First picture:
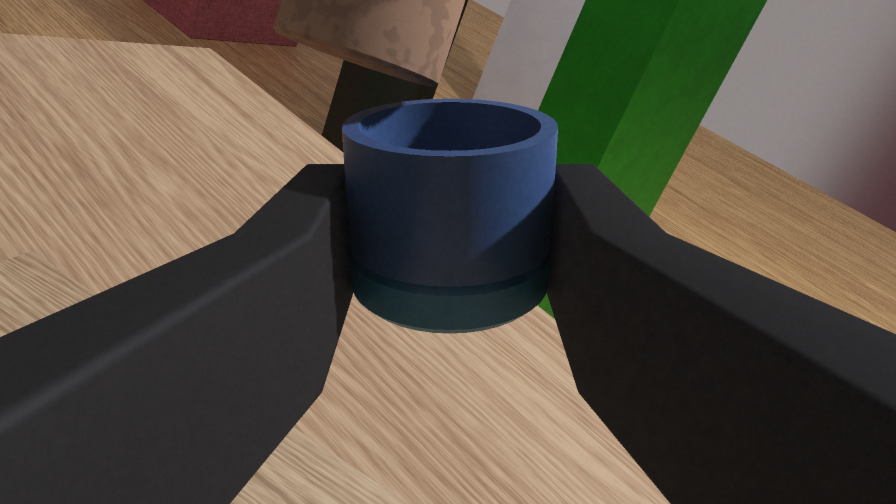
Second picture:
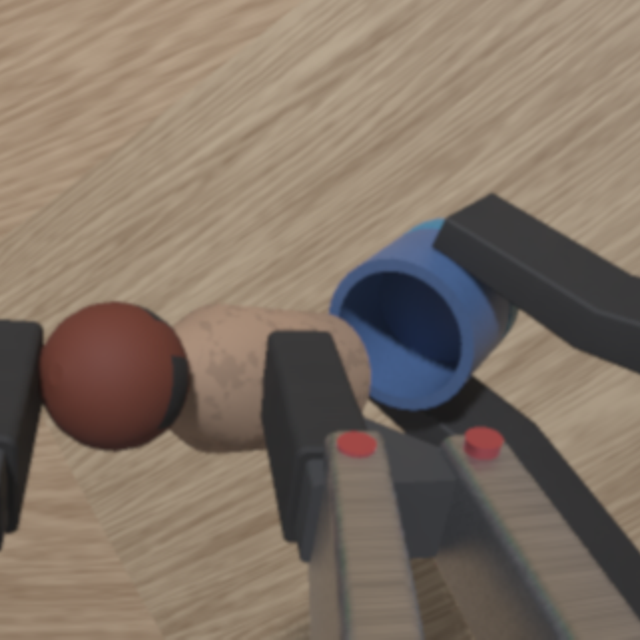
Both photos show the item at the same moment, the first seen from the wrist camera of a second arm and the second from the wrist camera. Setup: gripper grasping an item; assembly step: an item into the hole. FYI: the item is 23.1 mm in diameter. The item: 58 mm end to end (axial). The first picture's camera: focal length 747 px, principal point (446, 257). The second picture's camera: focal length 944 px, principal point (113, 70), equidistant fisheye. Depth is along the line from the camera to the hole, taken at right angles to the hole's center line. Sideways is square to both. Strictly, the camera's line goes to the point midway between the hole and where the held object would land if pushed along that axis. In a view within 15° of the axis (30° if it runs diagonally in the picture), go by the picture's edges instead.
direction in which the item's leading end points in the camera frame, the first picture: [-0.31, 0.94, 0.16]
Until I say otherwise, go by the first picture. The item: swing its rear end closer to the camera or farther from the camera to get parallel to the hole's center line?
closer
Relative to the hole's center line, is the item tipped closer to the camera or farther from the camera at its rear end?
farther
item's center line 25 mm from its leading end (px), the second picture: (222, 378)
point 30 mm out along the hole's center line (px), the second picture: (303, 415)
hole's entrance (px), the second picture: (398, 336)
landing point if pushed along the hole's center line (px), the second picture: (334, 363)
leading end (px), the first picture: (356, 60)
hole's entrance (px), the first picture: (449, 123)
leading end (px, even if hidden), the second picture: (315, 378)
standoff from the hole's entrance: 7 mm
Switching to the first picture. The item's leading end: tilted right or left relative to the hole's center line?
left
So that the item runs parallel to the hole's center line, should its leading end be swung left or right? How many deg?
19 degrees right
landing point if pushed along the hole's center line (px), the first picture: (358, 108)
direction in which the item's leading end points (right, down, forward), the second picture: [0.72, 0.24, 0.65]
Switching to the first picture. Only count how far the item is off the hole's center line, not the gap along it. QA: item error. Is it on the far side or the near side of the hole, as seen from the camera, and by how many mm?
Far side, 9 mm
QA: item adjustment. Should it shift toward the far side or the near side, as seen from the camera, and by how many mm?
Near side, 9 mm
